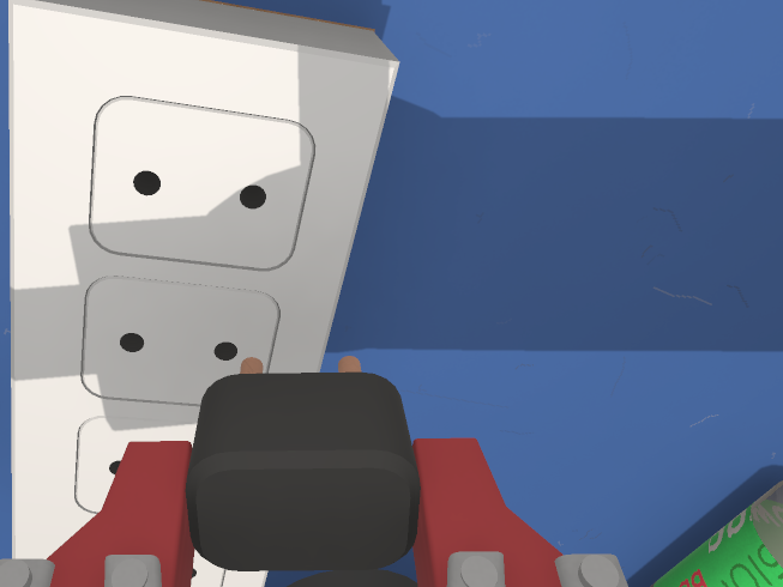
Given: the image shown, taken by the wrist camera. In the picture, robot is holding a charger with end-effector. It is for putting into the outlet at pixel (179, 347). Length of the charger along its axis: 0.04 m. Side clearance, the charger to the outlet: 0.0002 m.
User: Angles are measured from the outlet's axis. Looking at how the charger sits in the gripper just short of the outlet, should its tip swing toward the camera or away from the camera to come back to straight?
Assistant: Its tip should swing 5° toward the camera.
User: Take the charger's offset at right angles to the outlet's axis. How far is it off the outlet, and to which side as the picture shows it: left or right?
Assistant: 23.9 mm to the right
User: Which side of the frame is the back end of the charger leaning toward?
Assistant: Left
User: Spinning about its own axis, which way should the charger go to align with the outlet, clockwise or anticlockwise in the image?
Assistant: It should go clockwise.
